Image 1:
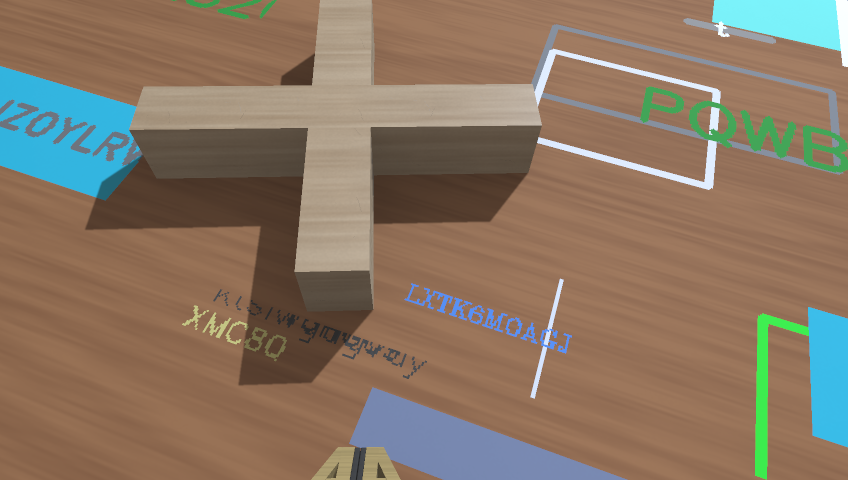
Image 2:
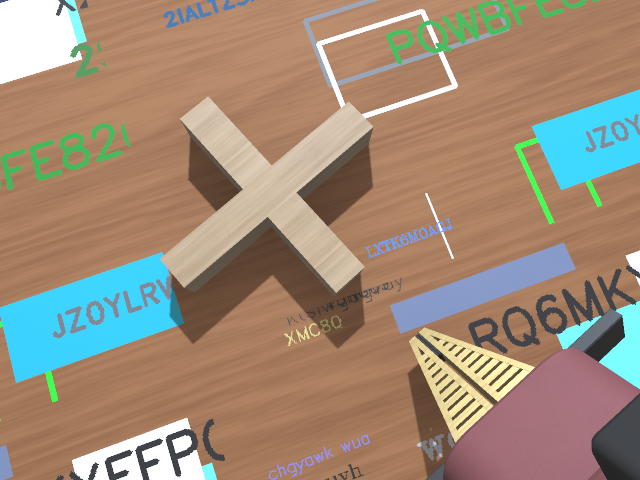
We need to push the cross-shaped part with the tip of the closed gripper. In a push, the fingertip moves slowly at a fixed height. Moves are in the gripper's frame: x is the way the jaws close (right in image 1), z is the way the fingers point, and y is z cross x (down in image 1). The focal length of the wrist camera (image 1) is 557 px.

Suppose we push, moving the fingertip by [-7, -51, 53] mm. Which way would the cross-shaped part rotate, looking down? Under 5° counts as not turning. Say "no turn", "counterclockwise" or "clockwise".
no turn

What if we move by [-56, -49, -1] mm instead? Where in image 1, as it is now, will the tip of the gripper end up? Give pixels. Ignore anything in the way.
[87, 250]
